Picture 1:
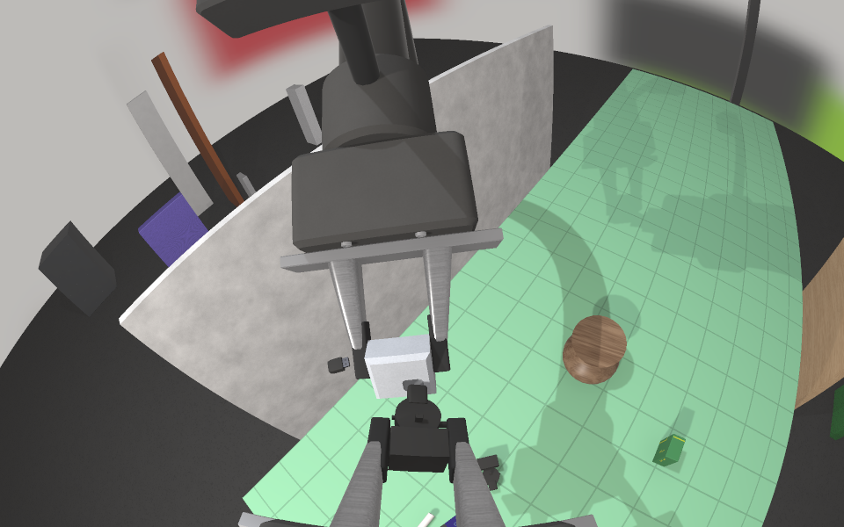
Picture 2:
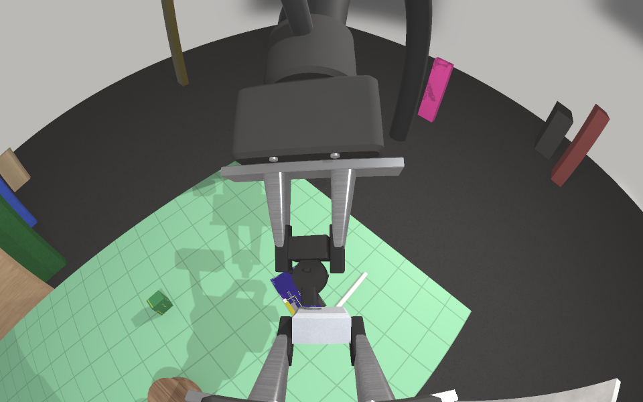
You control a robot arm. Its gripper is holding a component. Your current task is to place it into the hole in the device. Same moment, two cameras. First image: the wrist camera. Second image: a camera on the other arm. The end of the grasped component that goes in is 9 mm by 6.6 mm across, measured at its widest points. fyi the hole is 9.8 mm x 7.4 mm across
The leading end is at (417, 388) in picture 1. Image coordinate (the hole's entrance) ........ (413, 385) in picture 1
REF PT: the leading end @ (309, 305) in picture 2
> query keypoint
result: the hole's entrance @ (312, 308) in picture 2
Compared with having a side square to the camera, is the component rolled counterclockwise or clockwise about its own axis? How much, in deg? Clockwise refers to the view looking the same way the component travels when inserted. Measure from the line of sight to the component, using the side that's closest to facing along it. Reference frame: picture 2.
Hard to tell from this view: somewhere between 38° clockwise and 8° clockwise. I'd look again from closer, or from another side.
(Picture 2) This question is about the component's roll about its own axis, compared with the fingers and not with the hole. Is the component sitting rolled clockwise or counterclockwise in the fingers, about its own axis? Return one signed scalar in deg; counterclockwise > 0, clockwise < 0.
-7
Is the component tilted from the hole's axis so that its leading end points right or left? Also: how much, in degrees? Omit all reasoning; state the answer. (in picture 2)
1° left
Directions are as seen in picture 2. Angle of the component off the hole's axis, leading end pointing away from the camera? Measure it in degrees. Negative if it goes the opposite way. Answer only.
-7
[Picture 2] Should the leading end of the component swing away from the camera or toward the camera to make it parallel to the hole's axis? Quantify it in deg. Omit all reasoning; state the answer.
7° away
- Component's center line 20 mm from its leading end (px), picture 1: (417, 424)
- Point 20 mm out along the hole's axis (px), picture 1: (412, 417)
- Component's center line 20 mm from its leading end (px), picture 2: (310, 270)
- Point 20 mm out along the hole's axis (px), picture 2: (312, 273)
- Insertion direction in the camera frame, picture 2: [0.00, 0.97, -0.24]
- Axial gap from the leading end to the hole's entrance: 1.9 mm
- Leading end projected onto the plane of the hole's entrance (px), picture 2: (309, 308)
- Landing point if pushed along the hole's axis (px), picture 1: (417, 386)
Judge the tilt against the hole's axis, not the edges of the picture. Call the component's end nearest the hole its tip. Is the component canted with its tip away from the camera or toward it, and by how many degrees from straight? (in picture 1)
Tip toward the camera, 7°
